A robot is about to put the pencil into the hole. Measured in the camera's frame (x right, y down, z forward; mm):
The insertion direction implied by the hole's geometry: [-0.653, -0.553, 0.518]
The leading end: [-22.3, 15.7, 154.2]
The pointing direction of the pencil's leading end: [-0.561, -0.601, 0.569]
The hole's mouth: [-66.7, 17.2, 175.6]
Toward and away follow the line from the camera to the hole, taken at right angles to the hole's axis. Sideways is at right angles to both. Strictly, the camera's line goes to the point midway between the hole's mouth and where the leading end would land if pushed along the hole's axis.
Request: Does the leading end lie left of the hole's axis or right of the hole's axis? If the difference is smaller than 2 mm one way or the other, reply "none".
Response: right
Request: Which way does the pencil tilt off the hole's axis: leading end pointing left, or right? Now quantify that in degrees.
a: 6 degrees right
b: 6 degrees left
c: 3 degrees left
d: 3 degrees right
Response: a
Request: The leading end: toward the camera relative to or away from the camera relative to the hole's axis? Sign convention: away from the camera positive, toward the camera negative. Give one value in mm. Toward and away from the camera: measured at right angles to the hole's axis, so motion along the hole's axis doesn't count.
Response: -10
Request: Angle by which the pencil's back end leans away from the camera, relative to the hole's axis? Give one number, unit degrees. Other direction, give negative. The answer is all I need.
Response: -2
